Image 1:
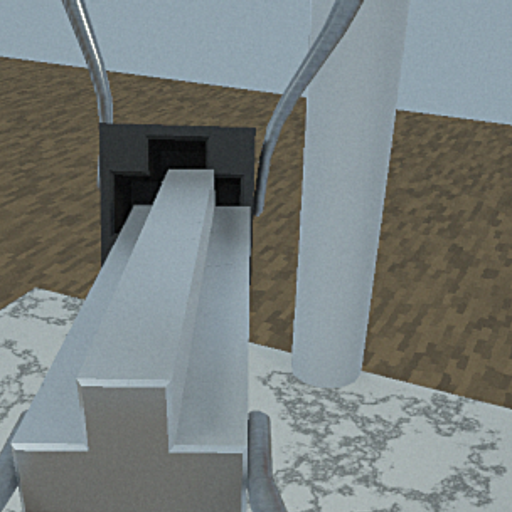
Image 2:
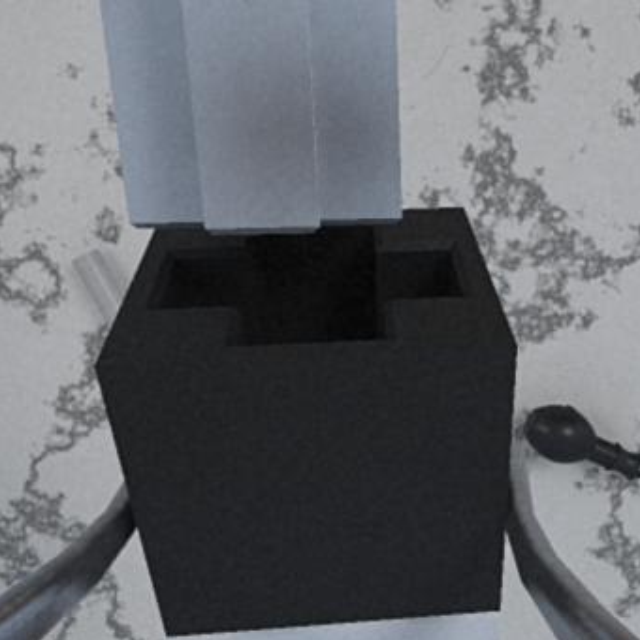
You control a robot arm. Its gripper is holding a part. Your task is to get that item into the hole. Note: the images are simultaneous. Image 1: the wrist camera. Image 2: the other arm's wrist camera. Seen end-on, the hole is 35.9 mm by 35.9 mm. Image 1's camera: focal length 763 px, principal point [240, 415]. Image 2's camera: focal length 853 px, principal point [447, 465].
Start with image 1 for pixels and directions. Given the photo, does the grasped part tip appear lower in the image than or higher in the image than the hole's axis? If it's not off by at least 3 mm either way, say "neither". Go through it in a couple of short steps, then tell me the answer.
Tip at [193, 227], hole at [176, 206]
Gap along the axis ≈ 4.3 mm
Pushed straight in, it lands at [193, 226]
Its miss has a component of 20.9 px toward the bottom of the picture
Scale that way ≈ 3.61 px/mm
Offset = 20.9 / 3.61 = 5.8 mm
So: lower
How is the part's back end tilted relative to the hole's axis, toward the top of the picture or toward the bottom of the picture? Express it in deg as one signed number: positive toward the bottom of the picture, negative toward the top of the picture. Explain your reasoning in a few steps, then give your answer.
Tip at [193, 227]
50 mm back along its center line: [177, 290]
If it were straight, that would be at [180, 228]
The difference has a component of 61.6 px toward the bottom of the picture
At about 4.61 px/mm, that's 61.6 / 4.61 = 13.4 mm
Its back end leans asin(13.4 / 50) = 16° that way, so its tip points toward the top of the picture
So: 16
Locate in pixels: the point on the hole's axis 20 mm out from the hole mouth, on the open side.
[171, 204]
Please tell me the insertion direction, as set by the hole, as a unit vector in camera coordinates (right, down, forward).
[-0.01, -0.25, 0.97]
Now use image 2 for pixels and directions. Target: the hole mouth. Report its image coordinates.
[313, 271]
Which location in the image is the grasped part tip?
[271, 222]
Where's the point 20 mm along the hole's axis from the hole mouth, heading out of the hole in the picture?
[298, 100]
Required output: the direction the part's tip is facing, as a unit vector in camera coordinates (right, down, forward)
[0.01, 0.94, 0.35]
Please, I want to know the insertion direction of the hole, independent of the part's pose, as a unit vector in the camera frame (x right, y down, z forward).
[-0.01, 0.81, 0.59]
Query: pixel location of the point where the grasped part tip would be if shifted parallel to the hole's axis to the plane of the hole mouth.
[275, 255]
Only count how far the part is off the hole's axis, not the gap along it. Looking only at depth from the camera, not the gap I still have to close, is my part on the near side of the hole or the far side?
It's on the far side.
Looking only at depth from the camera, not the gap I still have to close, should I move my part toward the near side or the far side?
Toward the near side.
